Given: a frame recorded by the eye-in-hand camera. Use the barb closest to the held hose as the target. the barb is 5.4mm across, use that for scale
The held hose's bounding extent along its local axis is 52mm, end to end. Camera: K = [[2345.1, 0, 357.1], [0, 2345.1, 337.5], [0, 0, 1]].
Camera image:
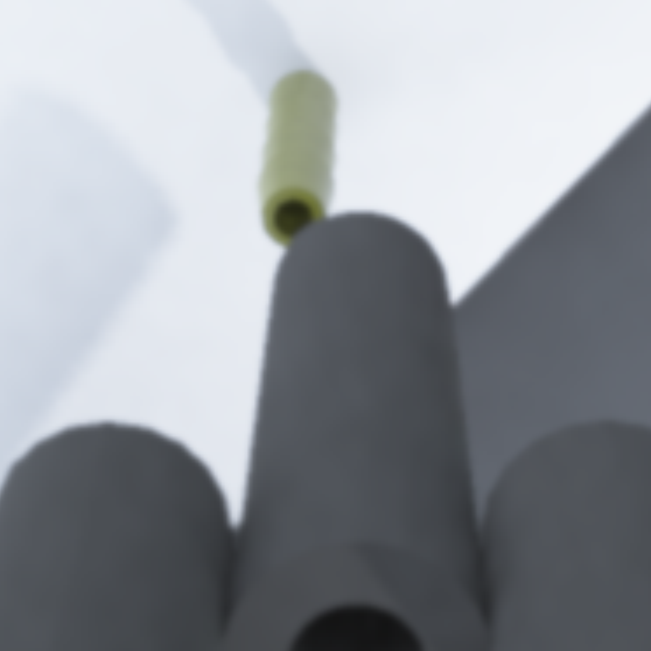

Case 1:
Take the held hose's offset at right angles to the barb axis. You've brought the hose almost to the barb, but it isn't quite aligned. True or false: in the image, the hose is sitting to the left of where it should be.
False

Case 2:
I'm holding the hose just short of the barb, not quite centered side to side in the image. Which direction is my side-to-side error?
Rightward.

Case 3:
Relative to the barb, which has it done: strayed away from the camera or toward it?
away

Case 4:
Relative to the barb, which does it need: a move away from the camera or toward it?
toward

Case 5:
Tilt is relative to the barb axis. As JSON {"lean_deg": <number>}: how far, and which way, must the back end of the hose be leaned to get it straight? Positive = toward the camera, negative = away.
{"lean_deg": -2}

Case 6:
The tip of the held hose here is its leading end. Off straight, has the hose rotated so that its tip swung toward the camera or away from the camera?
Away from the camera
